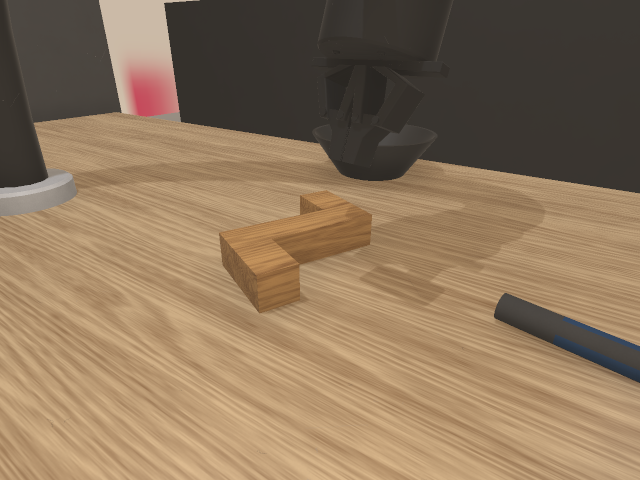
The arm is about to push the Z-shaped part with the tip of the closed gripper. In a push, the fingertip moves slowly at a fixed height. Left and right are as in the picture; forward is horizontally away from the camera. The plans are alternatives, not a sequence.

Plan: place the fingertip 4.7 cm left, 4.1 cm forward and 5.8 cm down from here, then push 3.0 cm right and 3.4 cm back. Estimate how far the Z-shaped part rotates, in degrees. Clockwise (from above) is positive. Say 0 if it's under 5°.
23

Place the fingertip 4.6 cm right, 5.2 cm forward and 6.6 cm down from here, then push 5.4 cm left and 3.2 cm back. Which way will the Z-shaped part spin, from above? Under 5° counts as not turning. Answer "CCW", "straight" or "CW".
straight

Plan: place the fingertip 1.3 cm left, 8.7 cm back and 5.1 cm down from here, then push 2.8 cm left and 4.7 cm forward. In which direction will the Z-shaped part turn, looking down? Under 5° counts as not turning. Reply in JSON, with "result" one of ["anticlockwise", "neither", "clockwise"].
{"result": "clockwise"}

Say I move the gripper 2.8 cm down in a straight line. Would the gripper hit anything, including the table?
No.

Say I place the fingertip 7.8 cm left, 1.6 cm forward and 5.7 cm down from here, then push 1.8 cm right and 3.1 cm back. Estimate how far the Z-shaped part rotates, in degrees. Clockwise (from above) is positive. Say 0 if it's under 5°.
-22

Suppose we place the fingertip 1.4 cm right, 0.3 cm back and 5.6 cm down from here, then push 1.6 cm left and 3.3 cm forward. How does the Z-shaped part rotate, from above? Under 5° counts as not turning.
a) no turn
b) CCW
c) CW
b

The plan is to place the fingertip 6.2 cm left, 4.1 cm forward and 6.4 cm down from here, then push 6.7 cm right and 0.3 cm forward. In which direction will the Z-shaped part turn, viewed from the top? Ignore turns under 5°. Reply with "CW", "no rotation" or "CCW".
CW

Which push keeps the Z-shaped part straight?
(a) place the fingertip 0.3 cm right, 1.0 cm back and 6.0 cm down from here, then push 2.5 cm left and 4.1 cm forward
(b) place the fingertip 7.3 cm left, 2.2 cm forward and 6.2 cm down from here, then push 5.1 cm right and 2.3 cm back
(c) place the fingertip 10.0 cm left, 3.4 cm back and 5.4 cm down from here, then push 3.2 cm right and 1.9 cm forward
(c)
